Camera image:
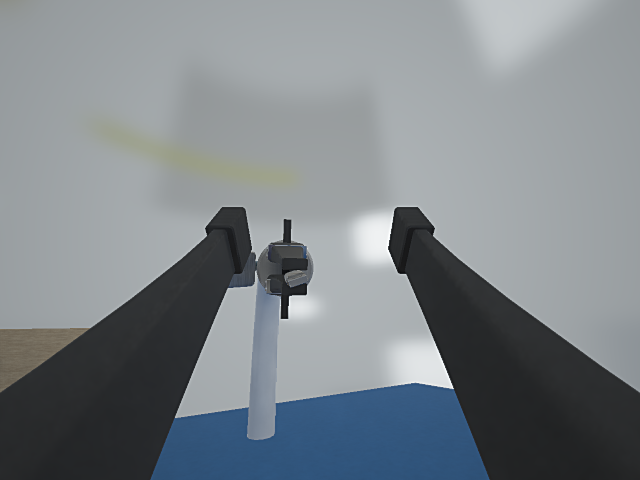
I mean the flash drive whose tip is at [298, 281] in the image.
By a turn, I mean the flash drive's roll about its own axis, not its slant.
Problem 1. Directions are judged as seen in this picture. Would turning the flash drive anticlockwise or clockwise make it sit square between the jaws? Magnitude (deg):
19° clockwise

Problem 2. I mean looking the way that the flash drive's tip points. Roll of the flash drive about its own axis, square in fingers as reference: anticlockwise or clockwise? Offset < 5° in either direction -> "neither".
clockwise

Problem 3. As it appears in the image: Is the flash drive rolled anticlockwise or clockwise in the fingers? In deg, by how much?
19° anticlockwise
